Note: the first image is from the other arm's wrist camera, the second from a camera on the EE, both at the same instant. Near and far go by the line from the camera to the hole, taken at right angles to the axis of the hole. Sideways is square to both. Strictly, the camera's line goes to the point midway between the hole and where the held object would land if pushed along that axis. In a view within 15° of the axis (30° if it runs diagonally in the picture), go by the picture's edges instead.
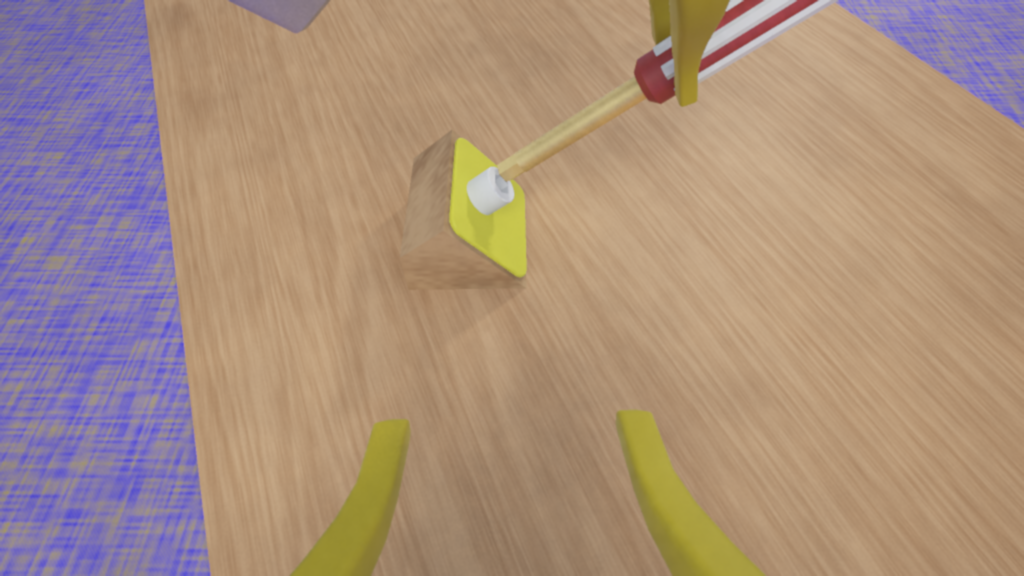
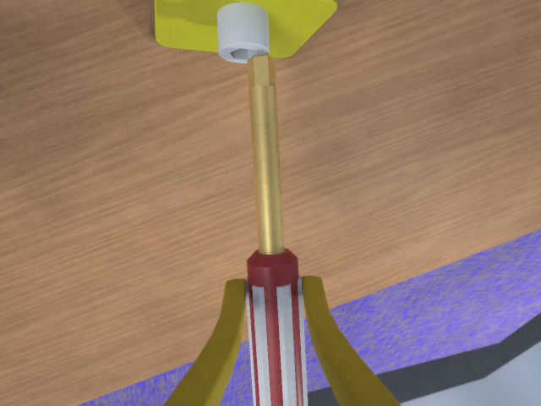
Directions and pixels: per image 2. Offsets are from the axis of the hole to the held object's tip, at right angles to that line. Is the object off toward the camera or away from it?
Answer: away
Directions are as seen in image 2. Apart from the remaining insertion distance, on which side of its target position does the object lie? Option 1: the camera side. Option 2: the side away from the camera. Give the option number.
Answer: 2
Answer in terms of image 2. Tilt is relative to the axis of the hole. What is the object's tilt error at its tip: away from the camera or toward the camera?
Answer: The tip is off by 3° toward the camera.
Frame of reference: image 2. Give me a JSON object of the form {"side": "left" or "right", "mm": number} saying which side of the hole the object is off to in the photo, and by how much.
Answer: {"side": "right", "mm": 5.5}
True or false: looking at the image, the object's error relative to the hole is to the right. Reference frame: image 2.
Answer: True
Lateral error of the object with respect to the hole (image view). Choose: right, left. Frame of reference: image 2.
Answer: Right
